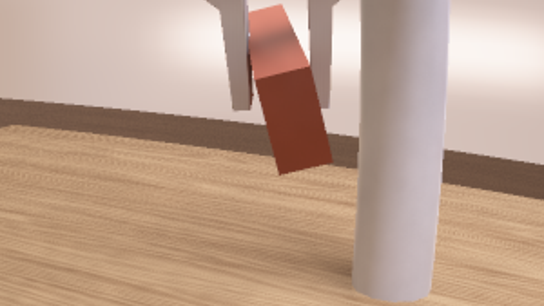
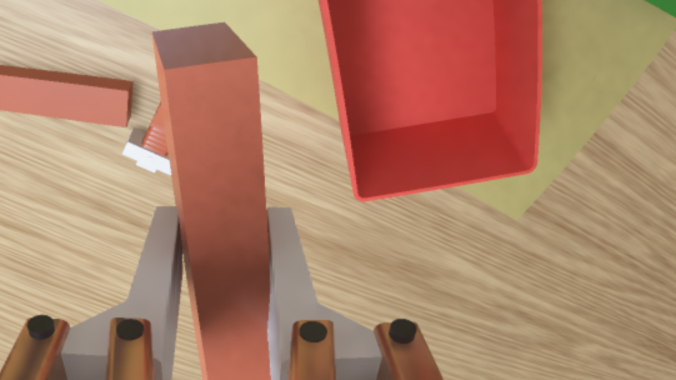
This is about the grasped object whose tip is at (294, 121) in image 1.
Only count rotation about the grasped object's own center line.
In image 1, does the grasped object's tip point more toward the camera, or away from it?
toward
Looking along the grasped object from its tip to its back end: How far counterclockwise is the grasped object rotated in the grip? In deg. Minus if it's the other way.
+11.3
